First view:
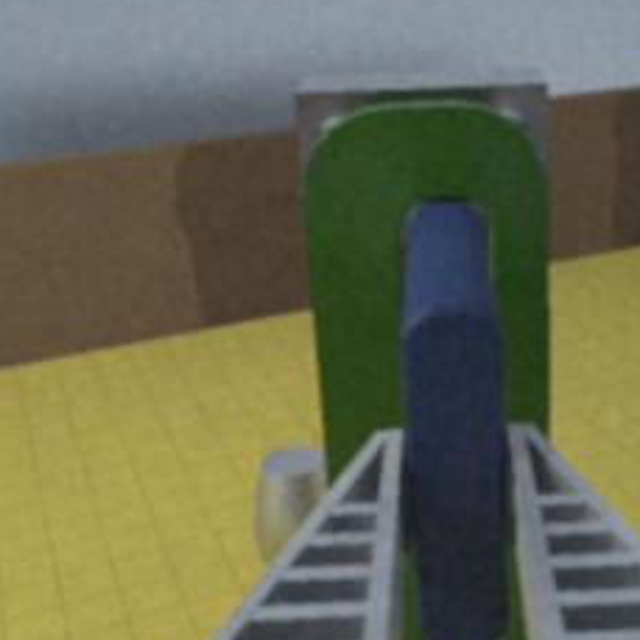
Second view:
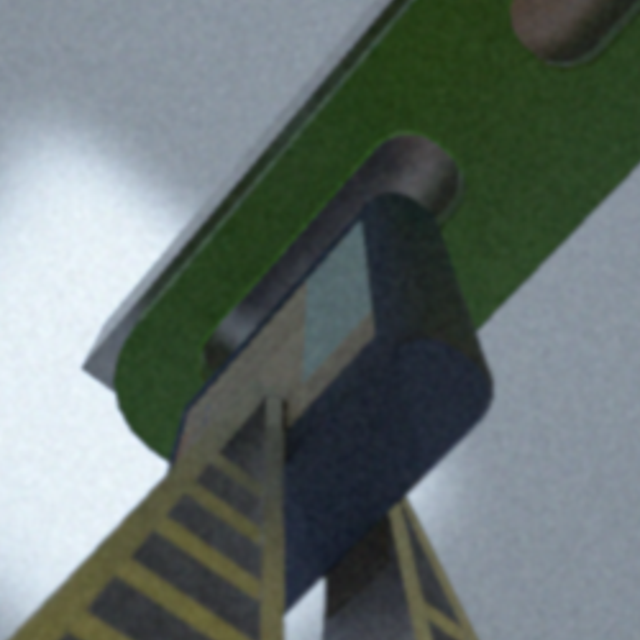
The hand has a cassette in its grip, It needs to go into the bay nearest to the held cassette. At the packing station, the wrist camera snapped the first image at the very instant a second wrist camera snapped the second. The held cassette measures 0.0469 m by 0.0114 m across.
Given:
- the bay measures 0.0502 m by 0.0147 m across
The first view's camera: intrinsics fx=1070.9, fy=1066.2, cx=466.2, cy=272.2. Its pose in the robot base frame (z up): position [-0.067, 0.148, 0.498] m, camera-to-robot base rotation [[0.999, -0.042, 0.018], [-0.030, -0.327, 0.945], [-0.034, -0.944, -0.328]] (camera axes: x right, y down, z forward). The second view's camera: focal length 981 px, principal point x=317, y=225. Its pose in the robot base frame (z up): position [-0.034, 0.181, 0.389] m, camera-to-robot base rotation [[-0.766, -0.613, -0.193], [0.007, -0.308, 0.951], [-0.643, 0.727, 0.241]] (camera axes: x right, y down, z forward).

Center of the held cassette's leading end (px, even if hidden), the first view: x=451, y=344
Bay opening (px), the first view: x=449, y=340
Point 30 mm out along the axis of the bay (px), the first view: x=452, y=420
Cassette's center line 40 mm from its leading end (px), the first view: x=456, y=472
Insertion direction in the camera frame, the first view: [-0.03, -0.33, 0.94]
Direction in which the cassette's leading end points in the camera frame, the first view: [-0.03, -0.33, 0.94]
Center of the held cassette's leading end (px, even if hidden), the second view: x=306, y=329
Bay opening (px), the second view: x=327, y=277
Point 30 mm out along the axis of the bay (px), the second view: x=328, y=369
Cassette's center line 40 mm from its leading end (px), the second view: x=299, y=497
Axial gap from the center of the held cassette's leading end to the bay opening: 1.19 cm
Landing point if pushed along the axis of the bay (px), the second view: x=307, y=296
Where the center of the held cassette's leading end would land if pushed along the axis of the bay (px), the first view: x=450, y=317
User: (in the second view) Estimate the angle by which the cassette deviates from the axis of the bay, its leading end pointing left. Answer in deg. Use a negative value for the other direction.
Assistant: 0
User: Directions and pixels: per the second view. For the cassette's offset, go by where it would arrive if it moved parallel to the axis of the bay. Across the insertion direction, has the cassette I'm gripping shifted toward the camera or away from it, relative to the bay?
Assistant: It has shifted away from the camera.
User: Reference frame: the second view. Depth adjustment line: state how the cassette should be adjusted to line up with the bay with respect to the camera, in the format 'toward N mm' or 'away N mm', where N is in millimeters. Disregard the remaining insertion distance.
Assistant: toward 3.1 mm
